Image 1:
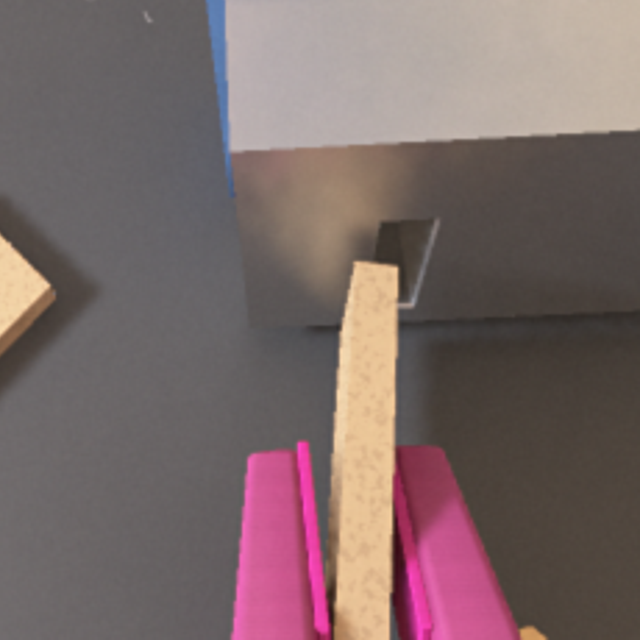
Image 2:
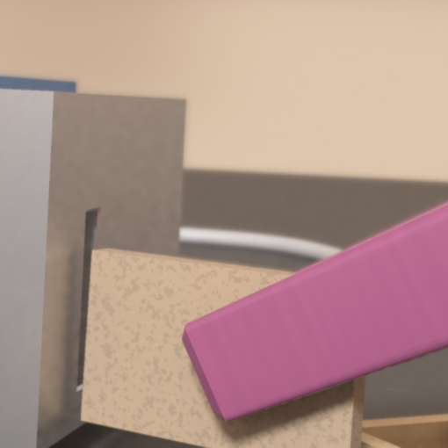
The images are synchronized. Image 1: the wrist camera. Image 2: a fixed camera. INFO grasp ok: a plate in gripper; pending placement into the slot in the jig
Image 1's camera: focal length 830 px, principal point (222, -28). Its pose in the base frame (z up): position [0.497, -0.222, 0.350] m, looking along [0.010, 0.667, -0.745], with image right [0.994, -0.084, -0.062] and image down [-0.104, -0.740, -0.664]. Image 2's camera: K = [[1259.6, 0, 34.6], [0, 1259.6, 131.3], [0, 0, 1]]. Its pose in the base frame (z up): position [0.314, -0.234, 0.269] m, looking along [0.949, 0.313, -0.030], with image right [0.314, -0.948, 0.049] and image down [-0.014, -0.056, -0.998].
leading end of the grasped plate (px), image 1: (366, 301)
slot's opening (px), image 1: (397, 268)
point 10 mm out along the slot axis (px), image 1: (410, 343)
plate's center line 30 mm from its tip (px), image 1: (354, 557)
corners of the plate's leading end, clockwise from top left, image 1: (355, 260), (397, 265), (376, 337), (341, 331)
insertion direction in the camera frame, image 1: [-0.02, -0.75, 0.67]
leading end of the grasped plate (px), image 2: (93, 333)
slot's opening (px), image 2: (89, 297)
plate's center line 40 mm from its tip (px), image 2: (329, 373)
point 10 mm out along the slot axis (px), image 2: (146, 304)
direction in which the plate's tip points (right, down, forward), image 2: [-0.84, -0.06, 0.53]
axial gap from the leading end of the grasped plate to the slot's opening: 2.6 mm
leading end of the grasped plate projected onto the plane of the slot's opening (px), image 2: (79, 331)
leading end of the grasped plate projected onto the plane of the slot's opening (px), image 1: (364, 283)
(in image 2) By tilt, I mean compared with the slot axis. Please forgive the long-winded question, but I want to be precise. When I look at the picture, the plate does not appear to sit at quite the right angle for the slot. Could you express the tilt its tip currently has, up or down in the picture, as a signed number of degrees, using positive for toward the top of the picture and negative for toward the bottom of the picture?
+2°
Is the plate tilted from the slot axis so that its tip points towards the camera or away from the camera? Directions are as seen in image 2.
away
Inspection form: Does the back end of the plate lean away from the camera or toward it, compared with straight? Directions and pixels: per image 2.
The back end leans 10° toward the camera.
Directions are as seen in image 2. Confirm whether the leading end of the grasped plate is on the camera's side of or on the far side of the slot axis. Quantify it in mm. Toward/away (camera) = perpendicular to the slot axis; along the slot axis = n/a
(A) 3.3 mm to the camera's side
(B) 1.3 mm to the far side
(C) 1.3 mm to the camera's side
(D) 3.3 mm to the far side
A
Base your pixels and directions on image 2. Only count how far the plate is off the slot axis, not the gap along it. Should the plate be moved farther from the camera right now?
Yes
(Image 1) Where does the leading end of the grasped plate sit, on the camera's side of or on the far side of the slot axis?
far side
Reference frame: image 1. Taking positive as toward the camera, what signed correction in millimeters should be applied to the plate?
+4.4 mm
